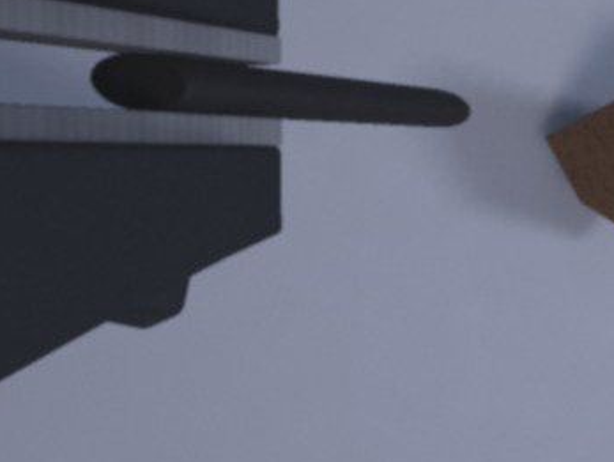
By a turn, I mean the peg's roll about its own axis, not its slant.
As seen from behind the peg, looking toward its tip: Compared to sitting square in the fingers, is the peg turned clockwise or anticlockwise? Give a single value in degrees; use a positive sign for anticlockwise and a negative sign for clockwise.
-7.7
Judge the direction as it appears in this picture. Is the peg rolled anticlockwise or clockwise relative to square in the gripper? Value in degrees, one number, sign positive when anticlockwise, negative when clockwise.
-7.7
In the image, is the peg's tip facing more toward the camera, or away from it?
away
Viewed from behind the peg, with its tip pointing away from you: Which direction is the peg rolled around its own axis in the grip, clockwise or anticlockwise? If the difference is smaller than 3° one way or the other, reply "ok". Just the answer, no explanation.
clockwise
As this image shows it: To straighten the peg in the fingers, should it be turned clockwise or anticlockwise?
anticlockwise
